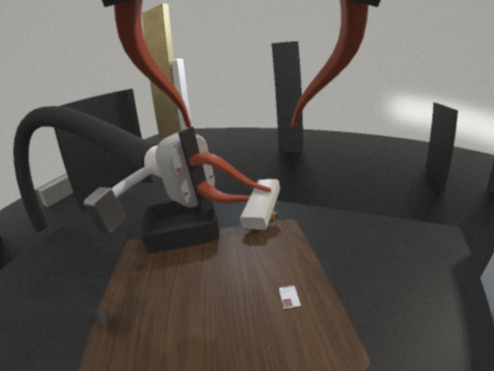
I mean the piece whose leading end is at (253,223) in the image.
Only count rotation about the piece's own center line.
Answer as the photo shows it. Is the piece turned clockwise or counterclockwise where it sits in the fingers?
Counterclockwise
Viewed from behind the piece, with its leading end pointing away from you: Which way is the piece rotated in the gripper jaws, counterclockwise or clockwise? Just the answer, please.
Clockwise
